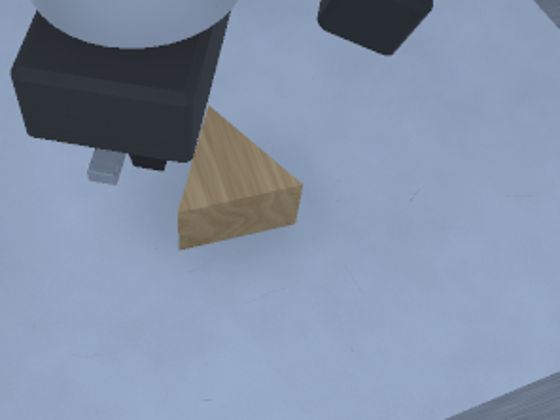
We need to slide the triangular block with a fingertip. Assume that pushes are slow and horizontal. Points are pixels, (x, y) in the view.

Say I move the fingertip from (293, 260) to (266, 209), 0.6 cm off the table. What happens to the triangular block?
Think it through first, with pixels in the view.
In the view, it goes mostly up.
The center of mass is at (228, 186). Projected to the push's height, it's at (227, 198).
The push's line passes right of the center of mass.
Pushing up, right of the center of mass, turns it counterclockwise.
Answer: It slides, and turns counterclockwise by about 30° (seen from above).
